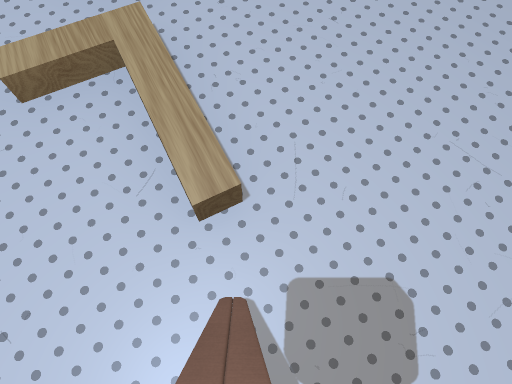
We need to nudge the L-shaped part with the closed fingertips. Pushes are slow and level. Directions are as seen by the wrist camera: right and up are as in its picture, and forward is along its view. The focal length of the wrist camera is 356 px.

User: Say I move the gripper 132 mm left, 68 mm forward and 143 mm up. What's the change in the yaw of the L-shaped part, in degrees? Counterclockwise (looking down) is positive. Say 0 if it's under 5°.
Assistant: -21
